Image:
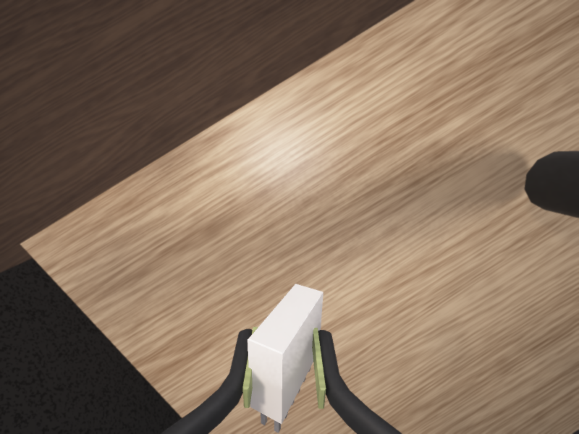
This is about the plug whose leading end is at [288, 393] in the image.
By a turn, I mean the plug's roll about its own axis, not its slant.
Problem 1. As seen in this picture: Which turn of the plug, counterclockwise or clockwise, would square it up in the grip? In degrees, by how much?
counterclockwise, 27°
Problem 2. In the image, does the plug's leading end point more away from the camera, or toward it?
away
